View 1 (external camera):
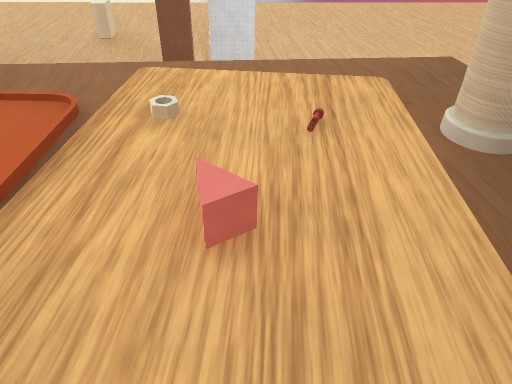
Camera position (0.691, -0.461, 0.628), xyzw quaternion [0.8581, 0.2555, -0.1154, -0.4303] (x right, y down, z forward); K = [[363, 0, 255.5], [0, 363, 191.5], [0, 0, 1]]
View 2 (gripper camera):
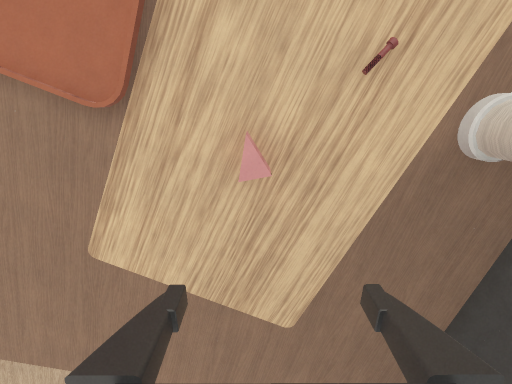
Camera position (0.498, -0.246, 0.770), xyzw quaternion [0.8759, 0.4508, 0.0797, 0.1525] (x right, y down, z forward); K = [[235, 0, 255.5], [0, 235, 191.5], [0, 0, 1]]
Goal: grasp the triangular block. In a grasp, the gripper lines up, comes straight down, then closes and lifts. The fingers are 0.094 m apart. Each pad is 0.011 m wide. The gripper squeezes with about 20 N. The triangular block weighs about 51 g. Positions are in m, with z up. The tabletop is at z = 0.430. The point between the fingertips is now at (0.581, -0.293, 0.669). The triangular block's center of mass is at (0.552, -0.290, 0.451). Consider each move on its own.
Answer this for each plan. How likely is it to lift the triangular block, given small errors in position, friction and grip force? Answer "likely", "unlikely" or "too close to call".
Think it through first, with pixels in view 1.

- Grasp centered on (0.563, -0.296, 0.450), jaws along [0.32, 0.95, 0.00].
Open fingertips: (168, 240) and (272, 191)
Their height above the table: 0.020 m
Way in: clear.
The fingers overlap it by 0.023 m from their tips.
Width at the pads: 0.043 m
Once gripped, the pads press on it about 5° from head-on.
Weight: about 51 g
Center of mass: (218, 203), 0.013 m horizontally from the middle of where it's gripped
The pads can hold that.
Answer: likely

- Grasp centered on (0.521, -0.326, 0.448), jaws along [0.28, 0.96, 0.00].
Open fingertips: (94, 245) and (208, 192)
Their height above the table: 0.018 m
Way in: a finger hits the triangular block at (206, 162).
Answer: unlikely

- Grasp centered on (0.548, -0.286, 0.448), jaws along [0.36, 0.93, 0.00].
Open fingertips: (162, 225) and (265, 182)
Their height above the table: 0.018 m
Way in: clear.
The fingers overlap it by 0.024 m from their tips.
Width at the pads: 0.030 m
Once gripped, the pads press on it about 20° from head-on.
Weight: about 51 g
Center of mass: (218, 203), 0.004 m horizontally from the middle of where it's gripped
The pads can hold that.
Answer: likely

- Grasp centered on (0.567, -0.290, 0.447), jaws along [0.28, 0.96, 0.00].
Open fingertips: (182, 243) and (279, 191)
Their height above the table: 0.017 m
Way in: clear.
The fingers overlap it by 0.026 m from their tips.
Width at the pads: 0.044 m
Once gripped, the pads press on it head-on.
Weight: about 51 g
Center of mass: (218, 203), 0.017 m horizontally from the middle of where it's gripped
The pads can hold that.
Answer: likely

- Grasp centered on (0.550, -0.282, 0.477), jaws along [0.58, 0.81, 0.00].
Open fingertips: (158, 182) and (279, 158)
Their height above the table: 0.047 m
Way in: clear.
Between the pads: nothing. They close 0.005 m short of it.
Answer: unlikely
